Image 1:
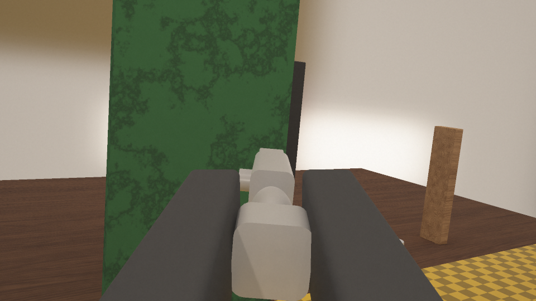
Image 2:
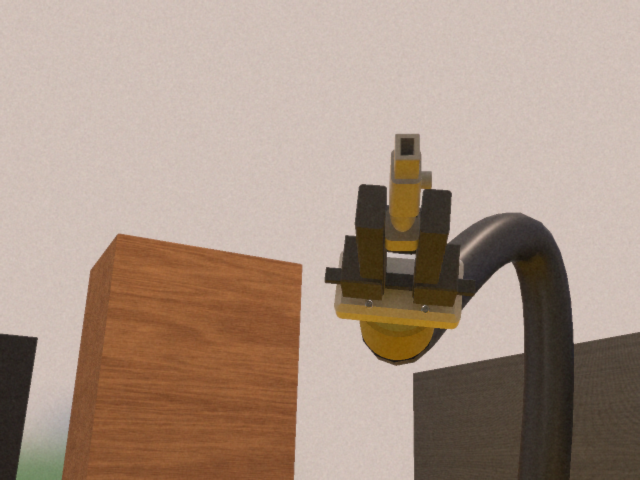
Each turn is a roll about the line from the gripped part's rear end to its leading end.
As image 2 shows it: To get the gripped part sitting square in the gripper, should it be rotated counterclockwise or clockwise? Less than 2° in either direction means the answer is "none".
clockwise
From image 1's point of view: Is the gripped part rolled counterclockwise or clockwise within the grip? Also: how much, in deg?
clockwise, 5.0°
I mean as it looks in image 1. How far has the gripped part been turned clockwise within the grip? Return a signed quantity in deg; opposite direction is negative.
5.0
